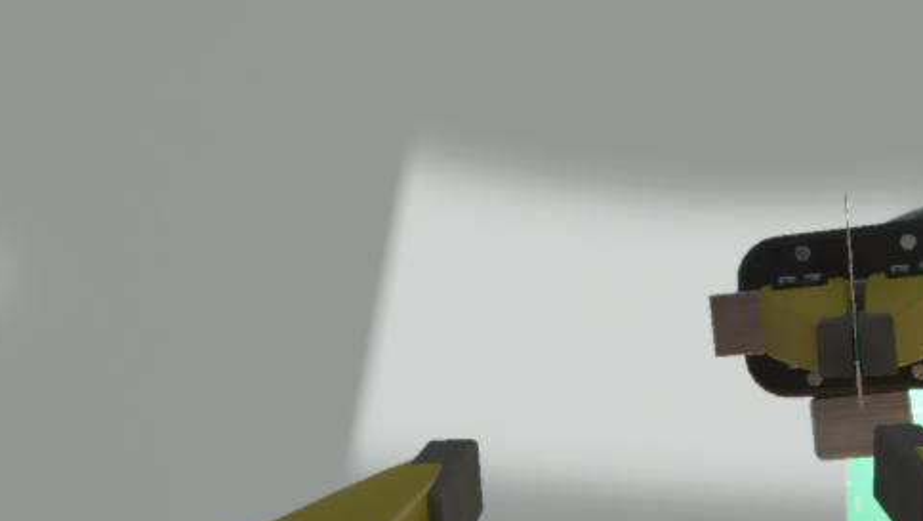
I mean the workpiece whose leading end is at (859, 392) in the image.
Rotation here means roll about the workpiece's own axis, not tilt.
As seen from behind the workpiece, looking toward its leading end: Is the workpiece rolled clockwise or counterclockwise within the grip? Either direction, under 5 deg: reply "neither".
neither
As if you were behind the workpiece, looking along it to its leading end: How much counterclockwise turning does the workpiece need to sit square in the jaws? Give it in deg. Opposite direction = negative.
-1
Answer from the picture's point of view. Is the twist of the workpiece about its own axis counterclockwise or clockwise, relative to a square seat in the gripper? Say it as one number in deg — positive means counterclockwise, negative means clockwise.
-1
